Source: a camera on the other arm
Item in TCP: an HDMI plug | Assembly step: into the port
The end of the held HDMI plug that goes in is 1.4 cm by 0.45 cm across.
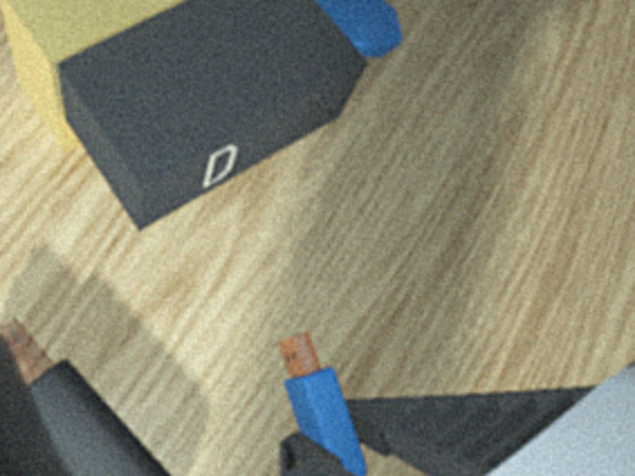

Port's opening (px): (220, 165)
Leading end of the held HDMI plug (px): (293, 336)
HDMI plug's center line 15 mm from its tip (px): (315, 398)
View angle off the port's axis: 73.2°
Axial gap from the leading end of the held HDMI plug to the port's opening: 38.8 mm
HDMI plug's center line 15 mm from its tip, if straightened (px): (329, 391)
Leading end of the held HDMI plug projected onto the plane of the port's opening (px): (199, 198)
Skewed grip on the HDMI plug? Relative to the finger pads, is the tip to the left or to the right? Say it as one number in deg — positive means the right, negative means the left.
10.3
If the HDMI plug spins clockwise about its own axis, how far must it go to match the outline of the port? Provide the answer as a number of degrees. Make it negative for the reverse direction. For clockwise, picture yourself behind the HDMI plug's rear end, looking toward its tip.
1.5
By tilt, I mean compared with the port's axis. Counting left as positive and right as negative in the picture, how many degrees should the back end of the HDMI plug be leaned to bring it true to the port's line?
-13.9°
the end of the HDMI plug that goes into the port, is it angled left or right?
right
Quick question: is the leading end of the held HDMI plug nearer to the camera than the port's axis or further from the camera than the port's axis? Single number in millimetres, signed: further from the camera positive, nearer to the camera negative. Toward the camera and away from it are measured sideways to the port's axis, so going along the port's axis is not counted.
12.4
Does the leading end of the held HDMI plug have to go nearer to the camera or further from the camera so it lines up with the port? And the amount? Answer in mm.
12.4 mm nearer
